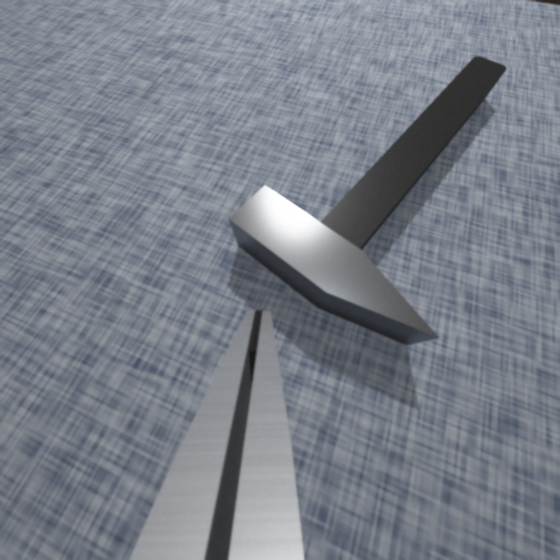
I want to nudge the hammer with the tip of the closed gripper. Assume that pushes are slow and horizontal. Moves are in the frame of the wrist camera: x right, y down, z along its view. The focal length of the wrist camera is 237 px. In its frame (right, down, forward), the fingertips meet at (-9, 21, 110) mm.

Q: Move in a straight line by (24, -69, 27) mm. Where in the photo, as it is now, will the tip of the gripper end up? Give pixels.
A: (304, 198)

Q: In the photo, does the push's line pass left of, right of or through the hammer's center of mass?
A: Left of it

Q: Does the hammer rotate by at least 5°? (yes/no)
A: yes
